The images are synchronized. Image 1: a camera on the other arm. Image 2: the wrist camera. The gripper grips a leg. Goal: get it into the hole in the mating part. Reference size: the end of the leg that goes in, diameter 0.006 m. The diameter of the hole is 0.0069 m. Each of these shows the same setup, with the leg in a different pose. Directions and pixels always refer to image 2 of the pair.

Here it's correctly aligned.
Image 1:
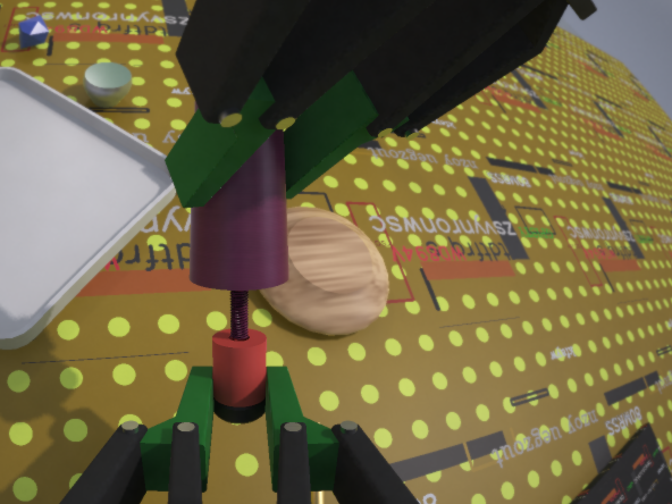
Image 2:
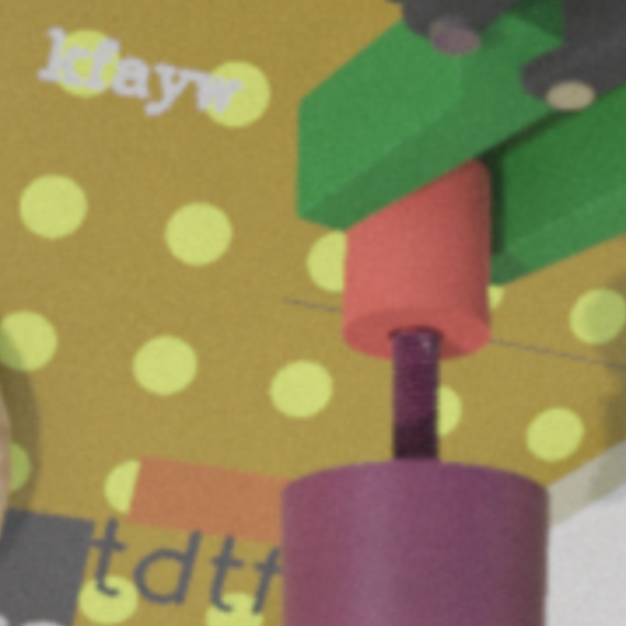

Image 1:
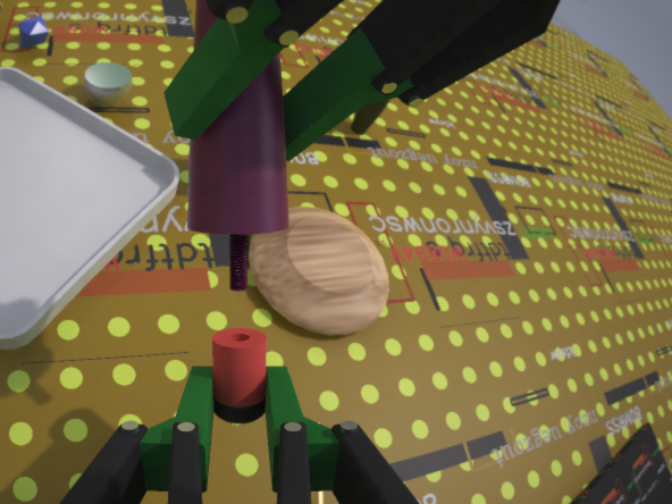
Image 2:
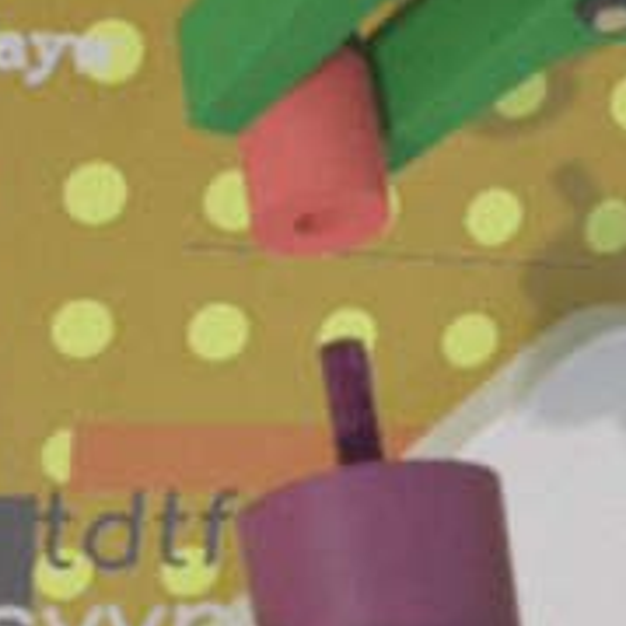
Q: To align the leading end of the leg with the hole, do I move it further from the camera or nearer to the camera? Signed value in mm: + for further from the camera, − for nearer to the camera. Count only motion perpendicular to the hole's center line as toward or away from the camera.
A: 0
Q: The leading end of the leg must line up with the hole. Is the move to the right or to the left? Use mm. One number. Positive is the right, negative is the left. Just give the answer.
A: 0
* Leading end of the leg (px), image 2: (341, 345)
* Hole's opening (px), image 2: (321, 222)
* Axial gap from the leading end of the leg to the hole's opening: 17 mm

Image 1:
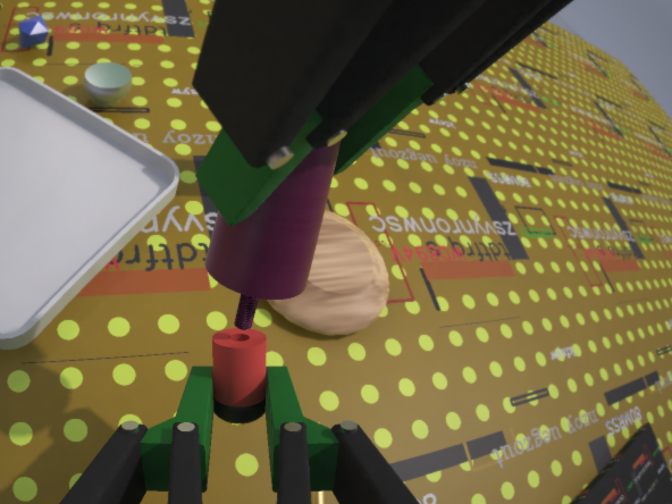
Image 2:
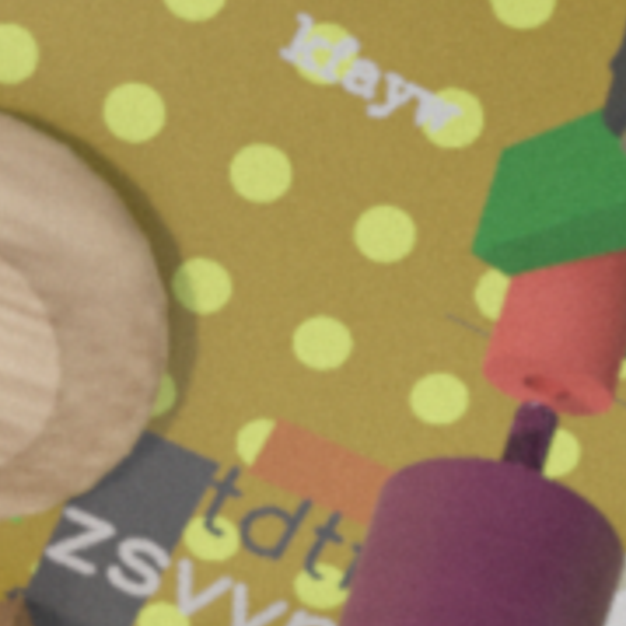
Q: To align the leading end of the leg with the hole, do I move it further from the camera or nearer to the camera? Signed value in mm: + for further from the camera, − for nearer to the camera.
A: 2
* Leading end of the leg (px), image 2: (537, 414)
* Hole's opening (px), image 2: (547, 386)
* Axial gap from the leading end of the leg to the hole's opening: 5 mm

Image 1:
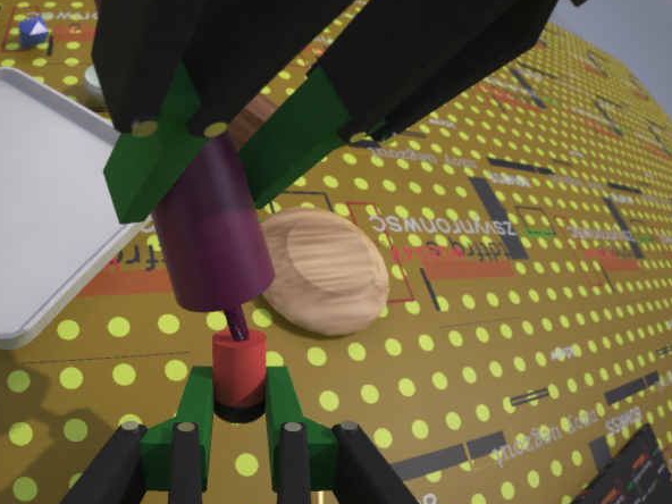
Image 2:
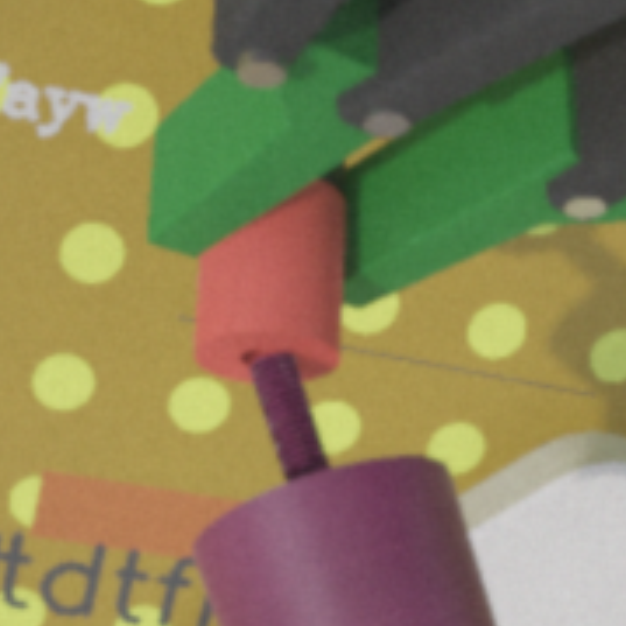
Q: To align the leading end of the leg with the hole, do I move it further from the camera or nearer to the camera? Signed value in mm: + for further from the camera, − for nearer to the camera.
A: 2
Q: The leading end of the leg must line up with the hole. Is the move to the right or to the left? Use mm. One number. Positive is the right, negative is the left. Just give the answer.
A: -1
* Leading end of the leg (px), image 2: (271, 362)
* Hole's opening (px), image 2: (267, 359)
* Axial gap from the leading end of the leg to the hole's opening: 1 mm

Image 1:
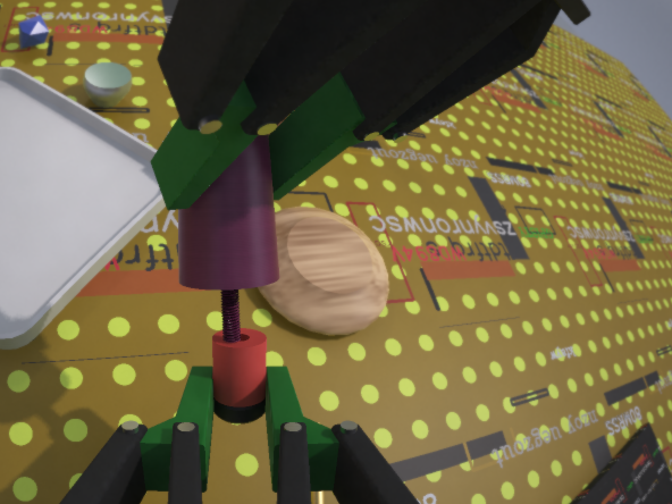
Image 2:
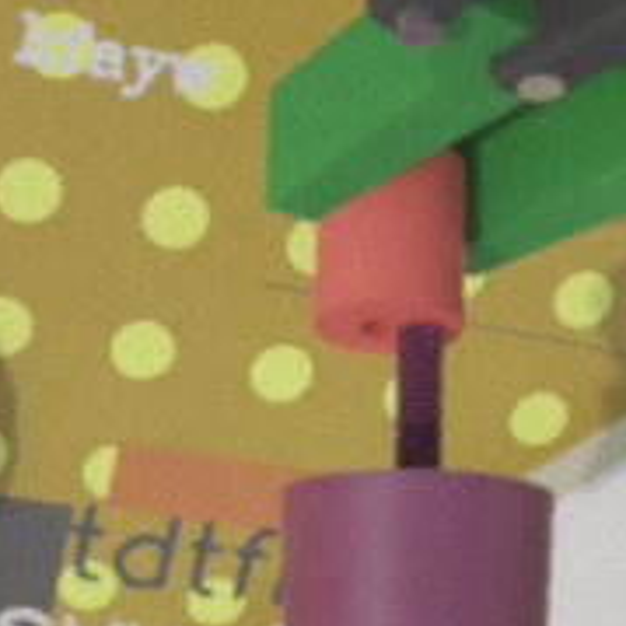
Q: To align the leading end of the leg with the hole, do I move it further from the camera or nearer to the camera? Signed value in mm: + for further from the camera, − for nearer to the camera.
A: 1
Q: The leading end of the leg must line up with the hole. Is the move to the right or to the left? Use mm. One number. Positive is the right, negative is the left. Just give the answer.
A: -4
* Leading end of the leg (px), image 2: (420, 328)
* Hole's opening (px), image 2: (388, 328)
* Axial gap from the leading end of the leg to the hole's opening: 0 mm
